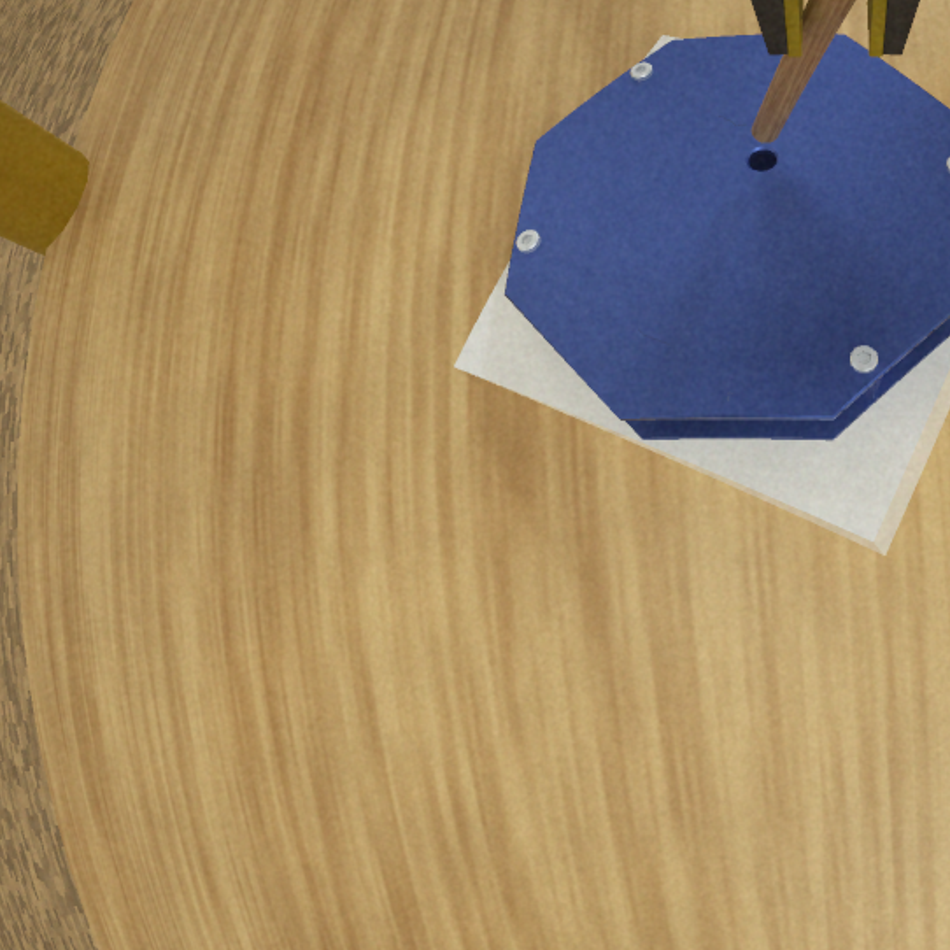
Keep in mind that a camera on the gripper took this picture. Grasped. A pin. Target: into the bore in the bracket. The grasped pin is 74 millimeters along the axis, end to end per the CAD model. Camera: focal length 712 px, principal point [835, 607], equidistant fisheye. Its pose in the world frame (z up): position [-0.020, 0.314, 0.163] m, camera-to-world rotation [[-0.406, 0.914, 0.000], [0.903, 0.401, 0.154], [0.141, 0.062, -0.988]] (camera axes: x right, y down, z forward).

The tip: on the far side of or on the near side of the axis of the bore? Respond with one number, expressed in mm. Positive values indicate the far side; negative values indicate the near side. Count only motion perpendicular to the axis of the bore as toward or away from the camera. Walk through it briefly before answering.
Tip at [764, 132], bore at [762, 158]
Gap along the axis ≈ 10.2 mm
Pushed straight in, it lands at [769, 159]
Its miss has a component of 2.0 px to the near side
Scale that way ≈ 3.55 px/mm
Offset = 2.0 / 3.55 = 0.6 mm
Final answer: -0.6
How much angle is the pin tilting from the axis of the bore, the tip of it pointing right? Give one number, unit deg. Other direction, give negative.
-12
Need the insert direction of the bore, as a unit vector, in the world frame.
[0.00, 0.15, -0.99]
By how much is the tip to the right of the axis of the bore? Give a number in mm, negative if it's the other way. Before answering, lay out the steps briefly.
Tip at [764, 132], bore at [762, 158]
Gap along the axis ≈ 10.2 mm
Pushed straight in, it lands at [769, 159]
Its miss has a component of 6.6 px right
Scale that way ≈ 4.73 px/mm
Offset = 6.6 / 4.73 = 1.4 mm
Final answer: 1.4
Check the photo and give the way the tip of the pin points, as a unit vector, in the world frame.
[-0.14, -0.19, -0.97]
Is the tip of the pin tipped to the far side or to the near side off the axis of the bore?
far side
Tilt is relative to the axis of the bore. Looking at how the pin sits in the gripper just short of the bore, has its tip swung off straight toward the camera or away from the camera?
Its tip has swung 18° away from the camera.
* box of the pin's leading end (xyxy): [754, 122, 775, 141]
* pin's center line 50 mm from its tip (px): [825, 11]
